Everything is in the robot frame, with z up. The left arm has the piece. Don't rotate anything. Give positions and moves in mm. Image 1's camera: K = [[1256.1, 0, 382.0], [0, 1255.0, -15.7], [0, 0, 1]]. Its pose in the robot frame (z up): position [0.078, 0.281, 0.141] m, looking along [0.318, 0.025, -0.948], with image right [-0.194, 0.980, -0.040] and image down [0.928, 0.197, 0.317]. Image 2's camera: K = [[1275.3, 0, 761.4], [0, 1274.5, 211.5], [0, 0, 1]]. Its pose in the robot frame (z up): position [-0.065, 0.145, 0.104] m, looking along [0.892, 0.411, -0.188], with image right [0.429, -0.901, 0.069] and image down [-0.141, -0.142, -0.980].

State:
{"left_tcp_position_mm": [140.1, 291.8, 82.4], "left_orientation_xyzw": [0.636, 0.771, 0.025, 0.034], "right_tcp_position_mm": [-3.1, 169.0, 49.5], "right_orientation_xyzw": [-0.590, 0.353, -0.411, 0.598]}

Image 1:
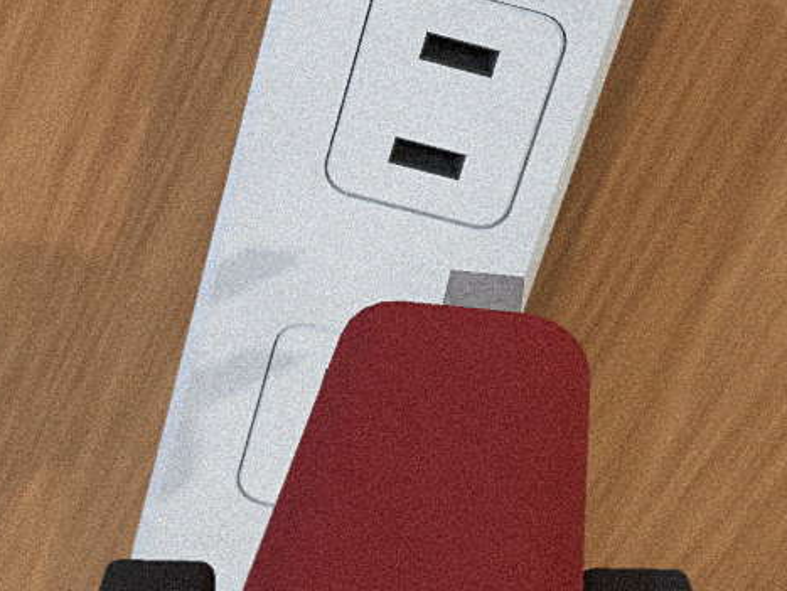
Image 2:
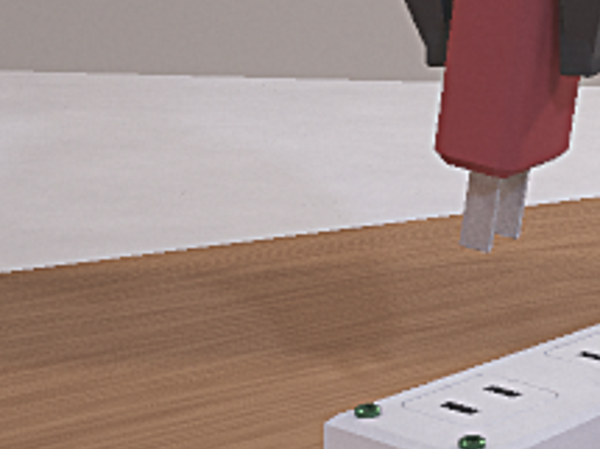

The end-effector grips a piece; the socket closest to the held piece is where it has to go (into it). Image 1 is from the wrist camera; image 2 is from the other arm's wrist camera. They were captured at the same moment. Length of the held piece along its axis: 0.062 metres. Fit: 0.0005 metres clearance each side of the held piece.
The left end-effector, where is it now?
[140.1, 291.8, 82.4]
